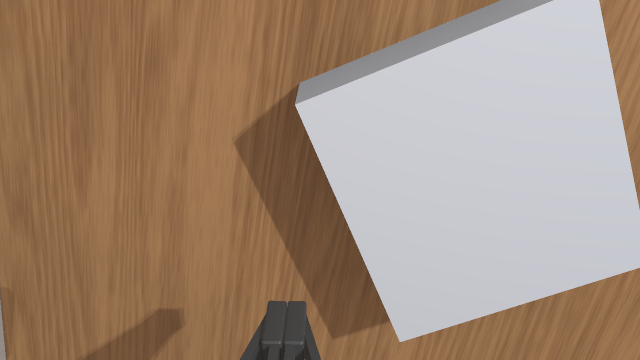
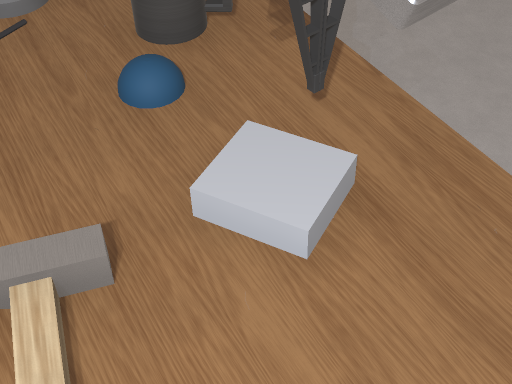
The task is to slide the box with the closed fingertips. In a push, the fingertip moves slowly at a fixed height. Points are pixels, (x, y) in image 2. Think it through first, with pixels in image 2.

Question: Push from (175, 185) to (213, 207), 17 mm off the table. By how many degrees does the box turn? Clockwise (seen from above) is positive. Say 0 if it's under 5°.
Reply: Center of mass: (275, 185)
Looking along the push, its line passes 49 mm right of the center of mass.
Pushing on the right turns it counterclockwise.
Answer: -17
